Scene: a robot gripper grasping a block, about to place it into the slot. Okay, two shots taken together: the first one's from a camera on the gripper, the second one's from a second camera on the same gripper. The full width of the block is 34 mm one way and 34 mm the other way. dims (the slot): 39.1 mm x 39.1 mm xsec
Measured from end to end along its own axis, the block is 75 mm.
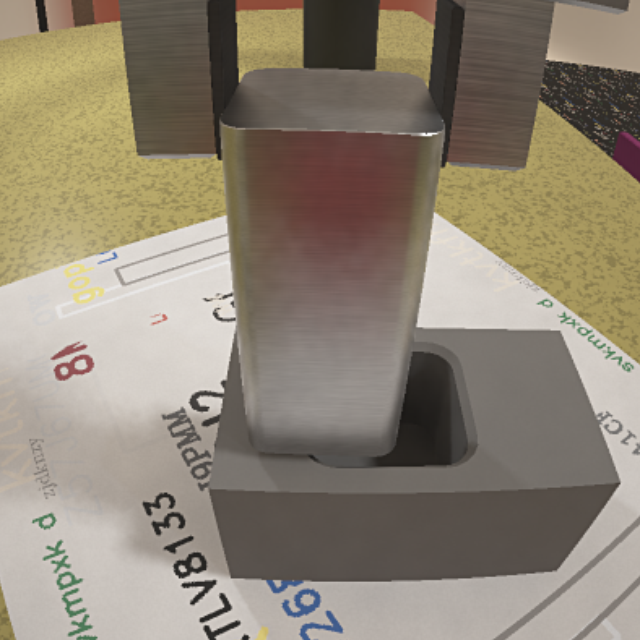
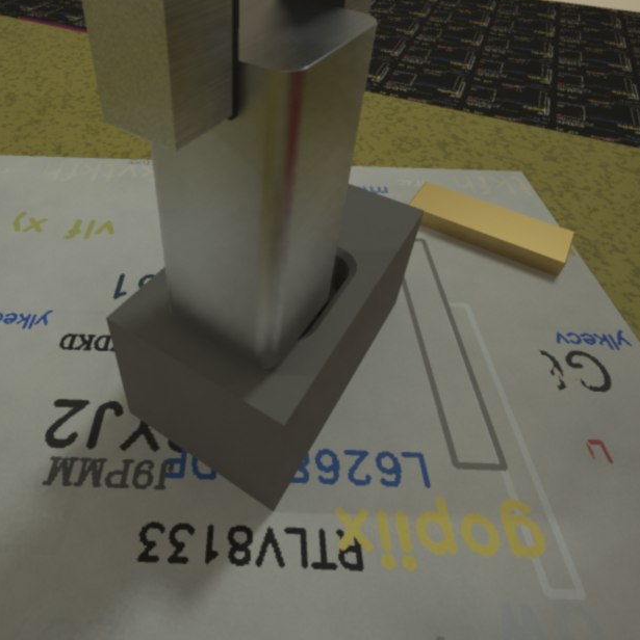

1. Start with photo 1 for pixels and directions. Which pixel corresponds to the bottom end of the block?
(323, 399)
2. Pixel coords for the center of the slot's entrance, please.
(386, 398)
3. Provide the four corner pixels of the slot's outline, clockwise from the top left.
(310, 344), (450, 347), (474, 460), (306, 460)
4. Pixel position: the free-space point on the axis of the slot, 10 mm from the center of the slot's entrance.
(390, 370)
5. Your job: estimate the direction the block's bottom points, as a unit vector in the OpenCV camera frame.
[-0.02, 0.76, 0.65]
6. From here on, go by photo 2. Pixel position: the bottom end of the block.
(250, 302)
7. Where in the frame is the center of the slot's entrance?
(271, 271)
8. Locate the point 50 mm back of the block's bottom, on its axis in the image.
(255, 143)
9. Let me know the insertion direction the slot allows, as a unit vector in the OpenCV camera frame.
[-0.02, 0.76, 0.65]
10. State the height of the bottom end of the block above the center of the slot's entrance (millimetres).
2.3 mm
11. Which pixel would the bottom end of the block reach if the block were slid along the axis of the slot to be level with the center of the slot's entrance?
(250, 307)
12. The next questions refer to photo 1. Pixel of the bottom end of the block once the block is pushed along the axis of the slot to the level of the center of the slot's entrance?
(323, 405)
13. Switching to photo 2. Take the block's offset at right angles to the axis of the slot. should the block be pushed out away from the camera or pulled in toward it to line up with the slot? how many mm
pushed out away from the camera, 15.1 mm
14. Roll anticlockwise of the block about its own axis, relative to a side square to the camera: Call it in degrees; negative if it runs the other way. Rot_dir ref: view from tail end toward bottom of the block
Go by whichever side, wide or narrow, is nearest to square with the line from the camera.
-32.9
